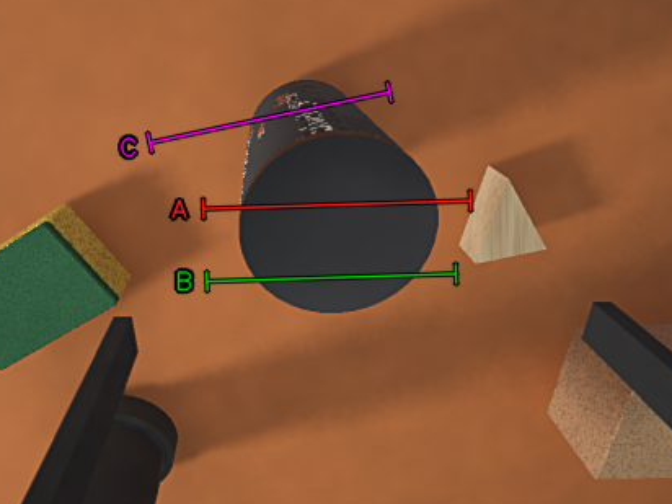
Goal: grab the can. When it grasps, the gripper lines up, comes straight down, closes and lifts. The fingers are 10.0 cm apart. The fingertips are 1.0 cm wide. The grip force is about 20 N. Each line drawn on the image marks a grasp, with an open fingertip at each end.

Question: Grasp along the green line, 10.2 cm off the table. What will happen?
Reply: It slips out as the fingers close.
